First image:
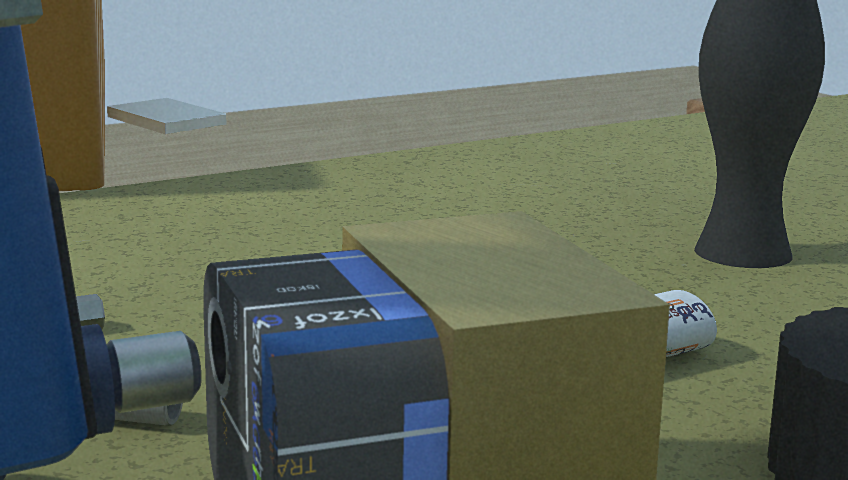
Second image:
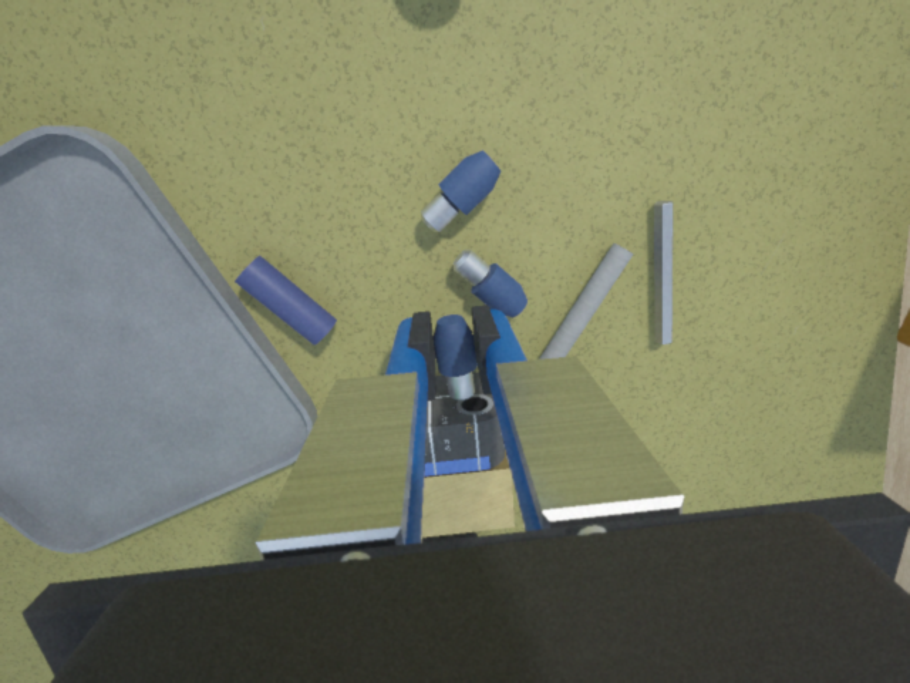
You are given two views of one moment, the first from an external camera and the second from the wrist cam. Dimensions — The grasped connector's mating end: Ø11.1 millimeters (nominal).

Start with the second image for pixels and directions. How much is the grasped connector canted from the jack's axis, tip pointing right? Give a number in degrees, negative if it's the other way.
3.3
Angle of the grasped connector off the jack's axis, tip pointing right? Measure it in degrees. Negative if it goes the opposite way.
3.3
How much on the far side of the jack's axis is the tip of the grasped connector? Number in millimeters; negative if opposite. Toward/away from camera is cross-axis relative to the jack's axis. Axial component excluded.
0
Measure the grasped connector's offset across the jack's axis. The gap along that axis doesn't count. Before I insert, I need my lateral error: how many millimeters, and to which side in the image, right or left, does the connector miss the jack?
5 mm, left
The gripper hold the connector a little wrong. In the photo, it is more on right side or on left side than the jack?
Left side
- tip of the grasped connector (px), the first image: (195, 364)
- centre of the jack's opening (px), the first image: (218, 347)
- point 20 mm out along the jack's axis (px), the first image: (89, 361)
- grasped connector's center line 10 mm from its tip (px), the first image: (130, 374)
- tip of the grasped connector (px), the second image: (462, 395)
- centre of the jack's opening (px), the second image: (474, 404)
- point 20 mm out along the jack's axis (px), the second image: (471, 363)
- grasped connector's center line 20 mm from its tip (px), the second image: (455, 353)
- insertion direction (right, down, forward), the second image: [0.08, 0.91, 0.41]
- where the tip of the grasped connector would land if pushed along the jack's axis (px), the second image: (463, 404)
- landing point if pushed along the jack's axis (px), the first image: (225, 361)
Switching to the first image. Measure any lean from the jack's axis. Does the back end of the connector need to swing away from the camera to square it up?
Yes
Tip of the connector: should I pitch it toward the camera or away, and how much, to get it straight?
Toward, 2.9°
